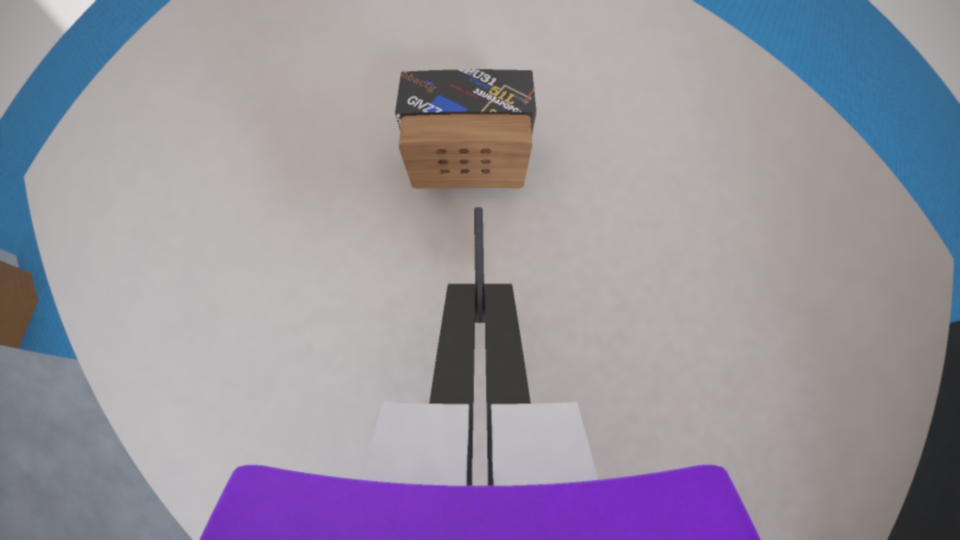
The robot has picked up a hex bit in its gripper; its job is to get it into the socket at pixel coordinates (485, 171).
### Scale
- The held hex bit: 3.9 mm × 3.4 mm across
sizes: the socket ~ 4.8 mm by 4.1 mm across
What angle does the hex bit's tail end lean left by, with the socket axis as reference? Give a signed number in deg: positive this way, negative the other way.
-1
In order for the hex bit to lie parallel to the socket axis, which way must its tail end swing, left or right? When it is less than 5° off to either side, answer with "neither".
neither
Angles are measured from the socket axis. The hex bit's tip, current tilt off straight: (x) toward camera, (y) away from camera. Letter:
x
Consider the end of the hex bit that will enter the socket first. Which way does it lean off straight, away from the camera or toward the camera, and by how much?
Toward the camera, 4°
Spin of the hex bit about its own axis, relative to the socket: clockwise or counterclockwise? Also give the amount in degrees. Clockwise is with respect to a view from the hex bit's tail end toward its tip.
Hard to tell from this view: probably between 43° clockwise and 9° counterclockwise. A closer look or another angle would help.
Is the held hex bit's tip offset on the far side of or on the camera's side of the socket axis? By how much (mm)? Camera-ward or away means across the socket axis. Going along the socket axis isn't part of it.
0 mm
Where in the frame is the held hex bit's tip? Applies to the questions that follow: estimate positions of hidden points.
(478, 208)
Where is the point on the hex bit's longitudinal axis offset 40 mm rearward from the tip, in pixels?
(479, 299)
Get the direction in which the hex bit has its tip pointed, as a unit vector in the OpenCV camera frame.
[-0.02, -0.98, 0.20]
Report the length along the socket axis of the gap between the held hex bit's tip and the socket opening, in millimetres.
18 mm
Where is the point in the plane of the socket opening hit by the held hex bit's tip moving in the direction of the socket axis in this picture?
(478, 171)
